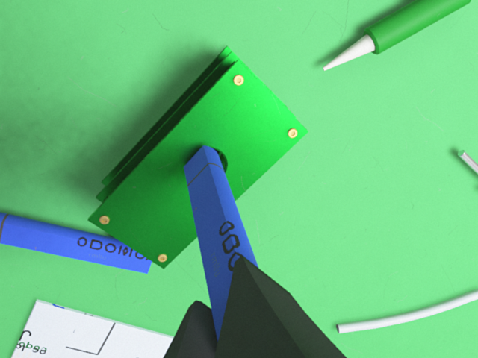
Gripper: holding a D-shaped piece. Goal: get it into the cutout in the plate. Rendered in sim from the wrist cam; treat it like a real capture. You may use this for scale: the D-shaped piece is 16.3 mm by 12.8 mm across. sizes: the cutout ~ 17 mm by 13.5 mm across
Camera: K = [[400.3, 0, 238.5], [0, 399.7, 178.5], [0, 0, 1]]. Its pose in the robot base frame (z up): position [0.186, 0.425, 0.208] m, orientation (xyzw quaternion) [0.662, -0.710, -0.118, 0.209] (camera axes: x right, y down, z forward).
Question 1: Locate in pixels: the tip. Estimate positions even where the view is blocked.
(201, 161)
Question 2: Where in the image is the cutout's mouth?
(207, 165)
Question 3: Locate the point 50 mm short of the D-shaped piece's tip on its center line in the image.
(220, 231)
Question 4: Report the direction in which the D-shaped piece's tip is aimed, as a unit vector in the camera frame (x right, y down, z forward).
[-0.21, -0.51, 0.83]
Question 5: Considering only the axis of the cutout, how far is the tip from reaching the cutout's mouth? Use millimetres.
2.5 mm
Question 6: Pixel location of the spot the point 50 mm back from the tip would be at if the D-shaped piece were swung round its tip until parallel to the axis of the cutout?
(209, 222)
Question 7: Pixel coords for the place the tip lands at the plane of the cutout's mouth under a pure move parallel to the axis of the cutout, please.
(201, 159)
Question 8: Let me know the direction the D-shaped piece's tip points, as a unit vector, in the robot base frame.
[0.09, 0.07, -0.99]
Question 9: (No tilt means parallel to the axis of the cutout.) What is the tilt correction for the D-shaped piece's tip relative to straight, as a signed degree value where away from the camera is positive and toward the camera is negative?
+5°
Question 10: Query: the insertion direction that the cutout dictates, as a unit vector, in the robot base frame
[0.00, 0.00, -1.00]
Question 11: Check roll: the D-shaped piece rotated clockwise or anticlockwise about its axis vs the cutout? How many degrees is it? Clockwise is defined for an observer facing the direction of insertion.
anticlockwise, 3 deg
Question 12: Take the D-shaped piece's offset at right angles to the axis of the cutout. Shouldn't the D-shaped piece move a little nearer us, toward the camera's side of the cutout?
No
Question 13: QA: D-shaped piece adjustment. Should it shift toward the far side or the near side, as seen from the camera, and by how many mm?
Far side, 3.2 mm
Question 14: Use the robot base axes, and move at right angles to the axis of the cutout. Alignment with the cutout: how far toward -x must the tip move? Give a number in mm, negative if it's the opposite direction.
3.0
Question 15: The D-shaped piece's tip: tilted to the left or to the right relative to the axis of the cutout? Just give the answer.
left
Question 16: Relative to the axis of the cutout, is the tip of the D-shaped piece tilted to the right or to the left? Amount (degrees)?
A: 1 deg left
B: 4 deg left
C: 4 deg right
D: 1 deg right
B
